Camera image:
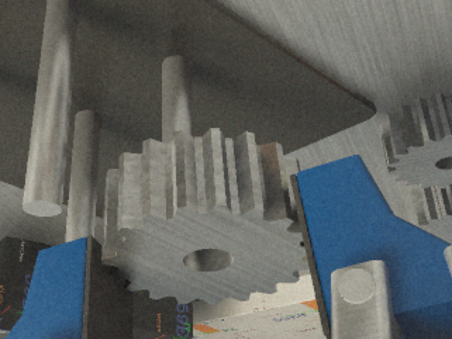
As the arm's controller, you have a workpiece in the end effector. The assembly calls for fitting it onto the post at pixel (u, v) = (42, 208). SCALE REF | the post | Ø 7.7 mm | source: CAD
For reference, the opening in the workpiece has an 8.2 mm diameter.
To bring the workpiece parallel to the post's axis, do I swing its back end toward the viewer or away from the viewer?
away

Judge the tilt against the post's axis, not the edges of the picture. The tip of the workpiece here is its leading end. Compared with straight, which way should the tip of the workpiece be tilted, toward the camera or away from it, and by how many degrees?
Toward the camera, 6.7°
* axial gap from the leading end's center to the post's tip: 2 mm
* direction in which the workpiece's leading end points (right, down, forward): [0.01, -0.75, 0.66]
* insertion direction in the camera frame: [0.03, -0.82, 0.57]
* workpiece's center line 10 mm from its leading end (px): (207, 239)

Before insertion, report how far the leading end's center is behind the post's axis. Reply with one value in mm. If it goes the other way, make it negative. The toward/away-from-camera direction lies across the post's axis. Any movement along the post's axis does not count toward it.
-17

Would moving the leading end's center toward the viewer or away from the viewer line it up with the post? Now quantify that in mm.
17 mm away

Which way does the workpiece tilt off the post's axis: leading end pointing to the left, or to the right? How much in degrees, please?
0.5° left
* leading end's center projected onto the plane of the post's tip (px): (203, 176)
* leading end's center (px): (203, 187)
